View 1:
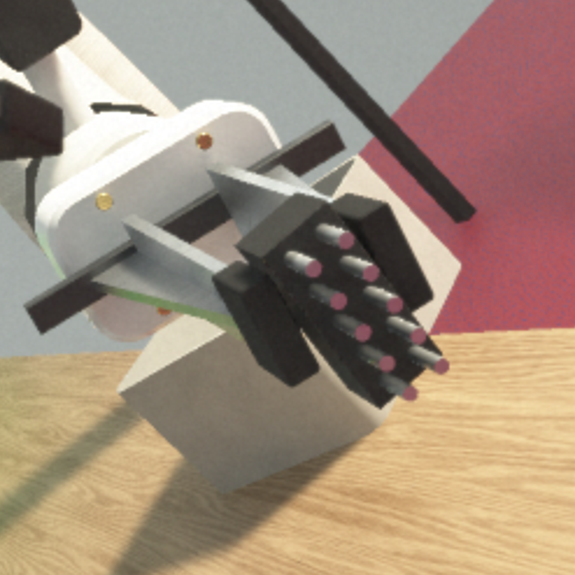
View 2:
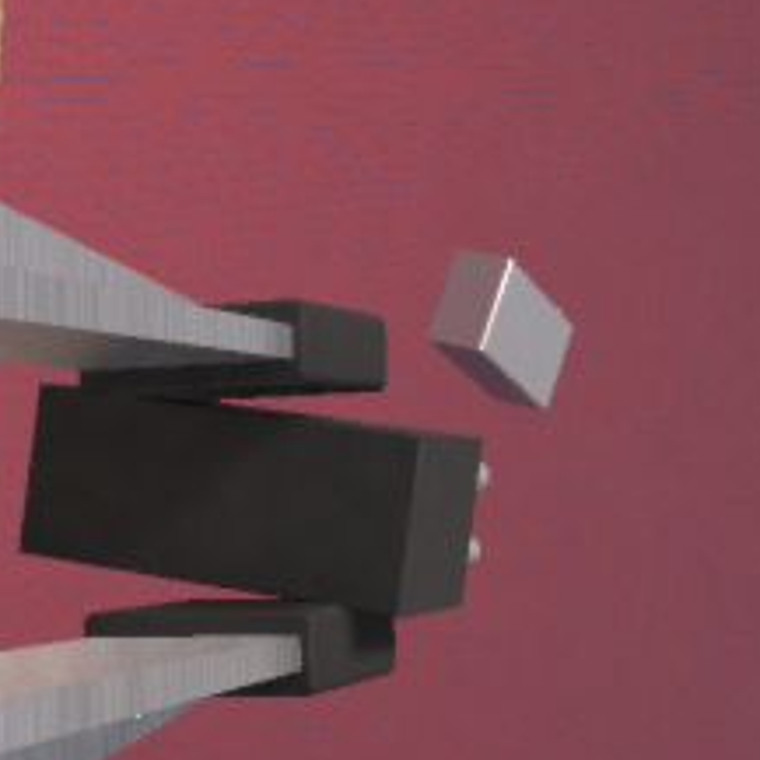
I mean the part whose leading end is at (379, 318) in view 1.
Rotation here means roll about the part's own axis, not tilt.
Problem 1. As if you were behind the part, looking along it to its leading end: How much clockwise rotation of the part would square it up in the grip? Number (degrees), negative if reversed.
-10

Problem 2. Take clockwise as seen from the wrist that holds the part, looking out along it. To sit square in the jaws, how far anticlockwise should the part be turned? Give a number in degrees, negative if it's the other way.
10

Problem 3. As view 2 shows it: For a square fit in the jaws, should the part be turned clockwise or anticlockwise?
anticlockwise

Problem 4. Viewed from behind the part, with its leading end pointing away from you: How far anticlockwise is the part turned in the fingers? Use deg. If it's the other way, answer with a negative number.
-10
